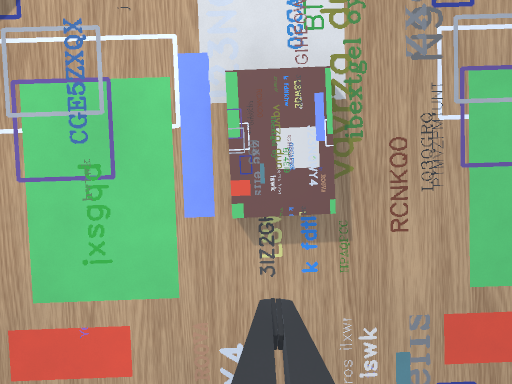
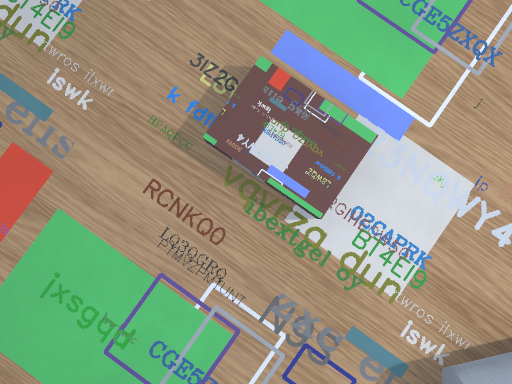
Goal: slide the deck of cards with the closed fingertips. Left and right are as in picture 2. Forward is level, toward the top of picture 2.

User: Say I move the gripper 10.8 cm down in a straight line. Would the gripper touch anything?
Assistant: No
